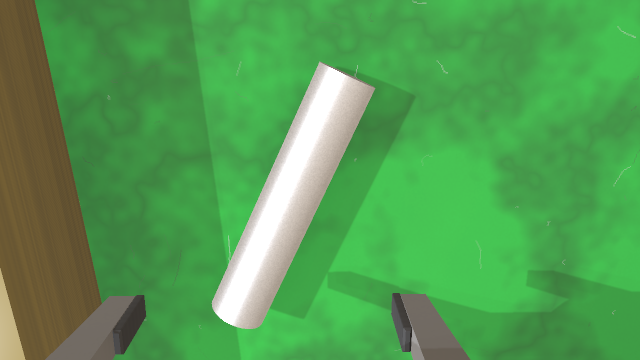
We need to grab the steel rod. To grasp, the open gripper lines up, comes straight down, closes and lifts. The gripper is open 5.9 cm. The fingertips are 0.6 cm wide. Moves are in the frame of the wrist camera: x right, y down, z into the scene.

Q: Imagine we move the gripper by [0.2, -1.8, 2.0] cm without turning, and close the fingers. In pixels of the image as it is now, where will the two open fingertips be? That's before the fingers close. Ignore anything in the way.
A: [177, 224] and [388, 223]

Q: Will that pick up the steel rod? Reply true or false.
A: false

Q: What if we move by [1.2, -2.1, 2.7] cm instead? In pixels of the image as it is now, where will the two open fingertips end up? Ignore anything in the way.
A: [219, 211] and [420, 210]
